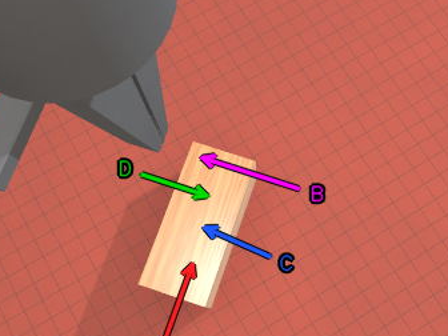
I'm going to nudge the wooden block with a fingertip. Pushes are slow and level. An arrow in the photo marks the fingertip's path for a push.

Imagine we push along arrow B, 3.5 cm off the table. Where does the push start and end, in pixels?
From (298, 188) to (202, 157)

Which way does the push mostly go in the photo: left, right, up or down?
left

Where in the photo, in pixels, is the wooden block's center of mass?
(202, 226)

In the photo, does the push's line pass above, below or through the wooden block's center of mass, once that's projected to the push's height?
Above it

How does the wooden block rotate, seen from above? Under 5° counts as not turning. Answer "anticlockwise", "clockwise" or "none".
anticlockwise
